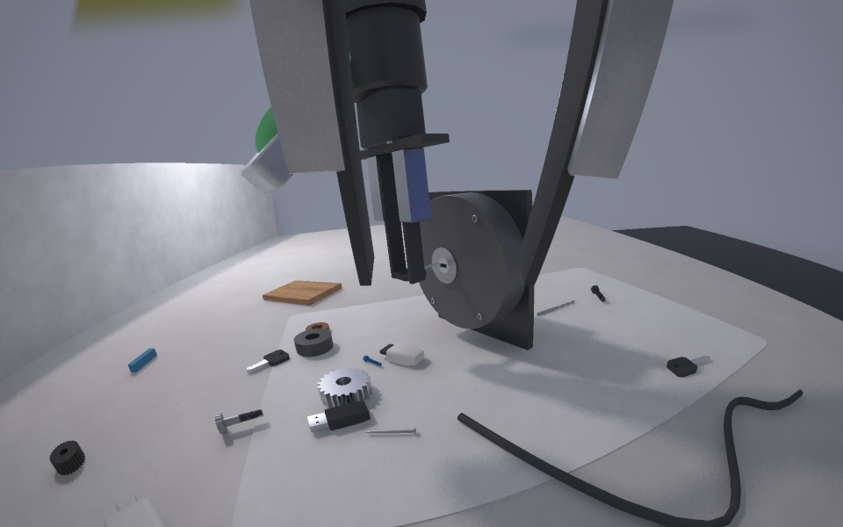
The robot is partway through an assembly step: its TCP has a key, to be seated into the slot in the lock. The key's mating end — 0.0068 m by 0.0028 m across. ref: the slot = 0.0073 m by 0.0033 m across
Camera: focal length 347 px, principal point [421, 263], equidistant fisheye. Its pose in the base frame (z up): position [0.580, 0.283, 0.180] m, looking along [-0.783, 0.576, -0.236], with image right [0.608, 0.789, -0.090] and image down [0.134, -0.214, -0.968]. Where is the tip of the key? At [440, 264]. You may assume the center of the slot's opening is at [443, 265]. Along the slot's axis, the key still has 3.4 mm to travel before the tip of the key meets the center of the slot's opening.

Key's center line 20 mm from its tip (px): [421, 270]
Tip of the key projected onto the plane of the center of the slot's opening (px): [443, 263]
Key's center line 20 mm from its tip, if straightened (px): [421, 269]
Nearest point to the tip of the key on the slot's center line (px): [440, 266]

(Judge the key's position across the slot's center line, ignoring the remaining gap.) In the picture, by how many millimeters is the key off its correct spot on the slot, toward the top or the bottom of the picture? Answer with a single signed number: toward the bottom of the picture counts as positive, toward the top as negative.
-1.8 mm

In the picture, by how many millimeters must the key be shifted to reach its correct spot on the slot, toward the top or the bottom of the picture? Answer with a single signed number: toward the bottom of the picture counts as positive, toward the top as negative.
+1.8 mm

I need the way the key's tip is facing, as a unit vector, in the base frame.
[-0.01, 1.00, 0.02]

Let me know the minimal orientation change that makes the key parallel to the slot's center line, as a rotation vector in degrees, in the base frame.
[-1, 0, -1]

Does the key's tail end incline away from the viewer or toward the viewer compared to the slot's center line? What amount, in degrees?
0°

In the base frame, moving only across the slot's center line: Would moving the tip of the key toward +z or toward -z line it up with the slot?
-z

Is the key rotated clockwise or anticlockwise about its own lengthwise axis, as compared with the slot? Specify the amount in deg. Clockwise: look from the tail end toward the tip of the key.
Hard to tell from this view: probably between 29° clockwise and 17° anticlockwise. I'd look again from closer, or from another side.

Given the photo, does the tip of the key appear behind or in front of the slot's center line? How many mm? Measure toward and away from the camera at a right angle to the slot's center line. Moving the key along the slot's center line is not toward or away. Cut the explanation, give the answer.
0.7 mm in front
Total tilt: 2°
